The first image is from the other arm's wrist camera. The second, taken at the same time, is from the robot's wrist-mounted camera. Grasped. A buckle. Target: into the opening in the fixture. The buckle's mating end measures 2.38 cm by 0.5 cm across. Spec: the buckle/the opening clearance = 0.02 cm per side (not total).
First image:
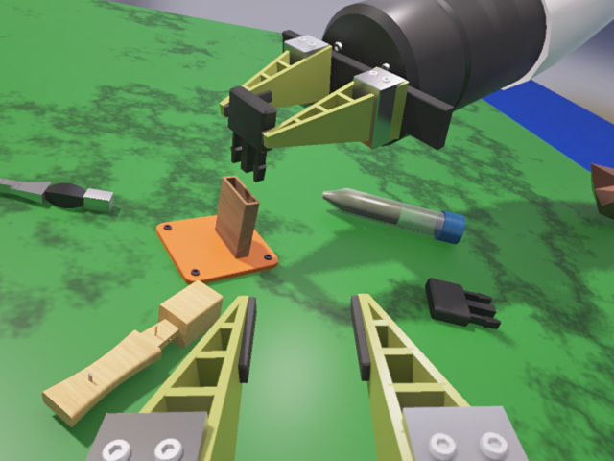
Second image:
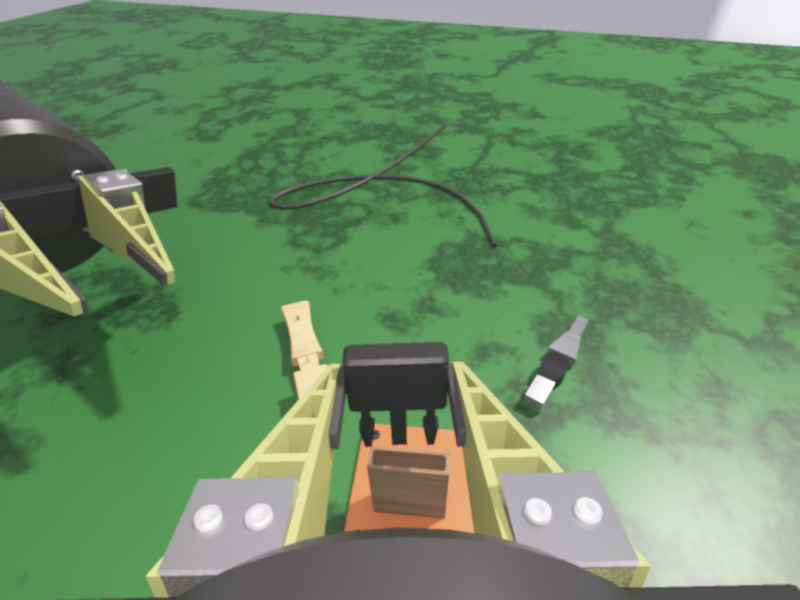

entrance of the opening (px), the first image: [240, 189]
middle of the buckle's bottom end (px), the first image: [247, 170]
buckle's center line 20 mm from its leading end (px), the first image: [250, 133]
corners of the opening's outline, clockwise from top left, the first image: [225, 177], [235, 177], [256, 201], [246, 203]
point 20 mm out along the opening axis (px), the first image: [247, 153]
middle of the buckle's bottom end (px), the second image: [399, 439]
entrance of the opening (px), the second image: [408, 459]
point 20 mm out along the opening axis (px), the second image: [407, 426]
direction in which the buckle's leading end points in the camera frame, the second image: [0.03, 0.81, 0.59]
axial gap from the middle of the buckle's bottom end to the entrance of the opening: 12 mm
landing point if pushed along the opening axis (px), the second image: [400, 459]
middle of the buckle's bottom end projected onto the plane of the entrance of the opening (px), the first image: [243, 192]
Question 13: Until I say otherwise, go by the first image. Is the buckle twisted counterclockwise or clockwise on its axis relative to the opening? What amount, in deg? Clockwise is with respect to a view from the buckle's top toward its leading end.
7° counterclockwise
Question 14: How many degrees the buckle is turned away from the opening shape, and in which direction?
7° counterclockwise
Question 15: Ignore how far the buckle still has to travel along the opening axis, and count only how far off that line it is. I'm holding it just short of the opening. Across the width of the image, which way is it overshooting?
To the right.
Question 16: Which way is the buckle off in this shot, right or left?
It's off to the right.
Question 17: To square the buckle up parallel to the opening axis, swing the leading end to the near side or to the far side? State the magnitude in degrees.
4° to the near side
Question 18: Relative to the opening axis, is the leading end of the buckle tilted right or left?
right
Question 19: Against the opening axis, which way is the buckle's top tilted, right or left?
left
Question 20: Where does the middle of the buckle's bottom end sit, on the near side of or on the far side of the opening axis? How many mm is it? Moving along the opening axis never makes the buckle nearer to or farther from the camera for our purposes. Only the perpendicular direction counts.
2 mm to the near side
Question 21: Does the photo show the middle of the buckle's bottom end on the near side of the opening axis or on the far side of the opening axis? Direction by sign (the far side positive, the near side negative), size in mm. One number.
-2
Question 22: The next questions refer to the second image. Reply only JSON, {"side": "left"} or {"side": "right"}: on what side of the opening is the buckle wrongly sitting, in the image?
{"side": "left"}
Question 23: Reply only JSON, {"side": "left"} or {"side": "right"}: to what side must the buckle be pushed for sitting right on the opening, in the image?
{"side": "right"}
